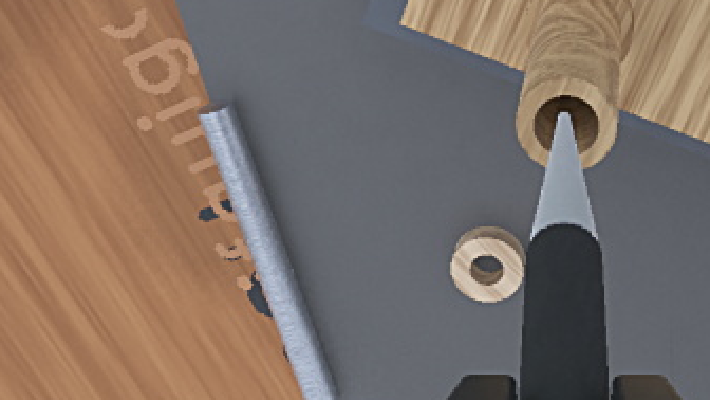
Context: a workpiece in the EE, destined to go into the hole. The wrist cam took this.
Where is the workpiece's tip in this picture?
(564, 117)
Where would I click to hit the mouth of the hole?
(566, 126)
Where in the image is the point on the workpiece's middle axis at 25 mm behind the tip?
(564, 192)
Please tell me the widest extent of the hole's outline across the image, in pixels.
66 px
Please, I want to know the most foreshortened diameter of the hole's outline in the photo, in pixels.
61 px
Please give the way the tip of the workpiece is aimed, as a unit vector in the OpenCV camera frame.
[0.00, -0.43, 0.90]
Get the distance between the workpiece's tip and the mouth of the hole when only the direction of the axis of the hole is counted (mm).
2.1 mm
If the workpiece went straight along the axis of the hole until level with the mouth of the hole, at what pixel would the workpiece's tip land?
(564, 111)
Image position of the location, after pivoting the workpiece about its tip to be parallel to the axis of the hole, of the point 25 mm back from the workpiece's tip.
(554, 192)
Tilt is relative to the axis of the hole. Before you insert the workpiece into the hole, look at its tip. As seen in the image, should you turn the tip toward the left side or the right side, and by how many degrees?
The right side, 2.9 degrees
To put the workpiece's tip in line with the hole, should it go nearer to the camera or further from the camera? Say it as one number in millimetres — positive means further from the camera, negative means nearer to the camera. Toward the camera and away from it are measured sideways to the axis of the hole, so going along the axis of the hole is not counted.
+2.2
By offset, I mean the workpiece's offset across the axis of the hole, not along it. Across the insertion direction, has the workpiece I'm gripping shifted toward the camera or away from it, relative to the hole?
It has shifted toward the camera.
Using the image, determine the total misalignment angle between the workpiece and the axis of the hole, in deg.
2.9°
